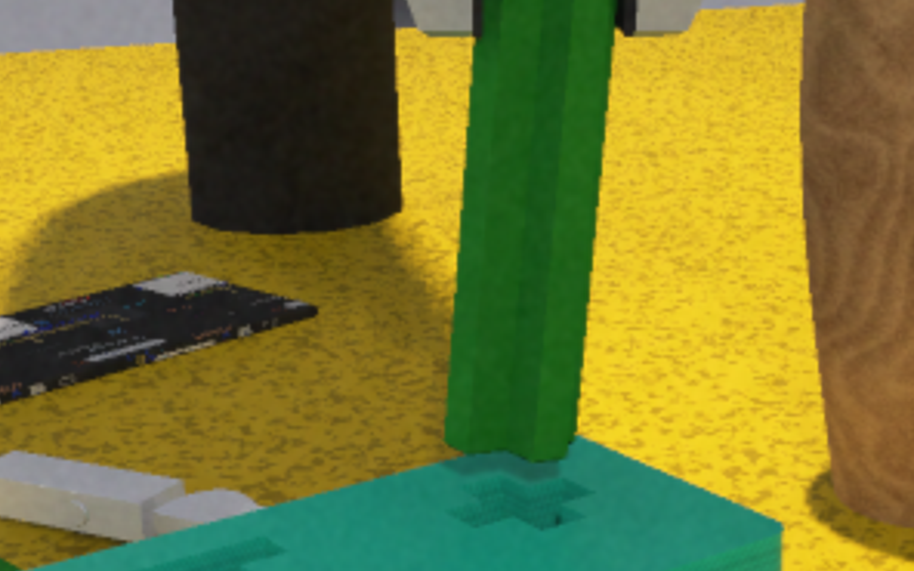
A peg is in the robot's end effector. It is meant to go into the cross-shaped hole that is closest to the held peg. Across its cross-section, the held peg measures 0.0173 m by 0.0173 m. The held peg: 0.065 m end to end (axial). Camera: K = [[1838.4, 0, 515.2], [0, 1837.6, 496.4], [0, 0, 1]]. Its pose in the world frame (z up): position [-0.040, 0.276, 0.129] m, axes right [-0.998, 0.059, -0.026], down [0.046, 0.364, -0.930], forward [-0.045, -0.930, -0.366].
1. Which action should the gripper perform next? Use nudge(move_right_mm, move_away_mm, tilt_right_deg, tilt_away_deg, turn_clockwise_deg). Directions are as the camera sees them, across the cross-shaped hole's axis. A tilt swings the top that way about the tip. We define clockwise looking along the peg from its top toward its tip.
nudge(1.1, -3.7, -6, -5, 0)

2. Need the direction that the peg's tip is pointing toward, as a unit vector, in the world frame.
[0.11, 0.07, -0.99]

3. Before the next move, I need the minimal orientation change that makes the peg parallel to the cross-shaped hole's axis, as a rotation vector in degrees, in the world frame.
[-4, 7, 0]

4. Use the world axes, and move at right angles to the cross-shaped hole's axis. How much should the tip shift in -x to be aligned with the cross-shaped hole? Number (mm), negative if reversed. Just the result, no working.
1

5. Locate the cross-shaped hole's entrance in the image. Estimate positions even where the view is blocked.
(520, 501)

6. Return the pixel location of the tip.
(510, 445)

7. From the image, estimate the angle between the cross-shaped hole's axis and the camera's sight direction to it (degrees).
68°

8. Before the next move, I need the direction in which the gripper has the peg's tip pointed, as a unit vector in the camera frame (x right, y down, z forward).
[-0.08, 0.95, 0.29]

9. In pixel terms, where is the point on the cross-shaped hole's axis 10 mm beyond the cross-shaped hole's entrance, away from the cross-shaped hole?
(518, 429)

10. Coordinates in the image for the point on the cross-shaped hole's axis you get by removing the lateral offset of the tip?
(519, 454)

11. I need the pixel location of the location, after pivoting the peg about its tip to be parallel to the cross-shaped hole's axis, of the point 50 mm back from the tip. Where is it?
(498, 54)

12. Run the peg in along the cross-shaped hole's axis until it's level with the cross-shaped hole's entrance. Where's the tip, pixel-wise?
(511, 491)
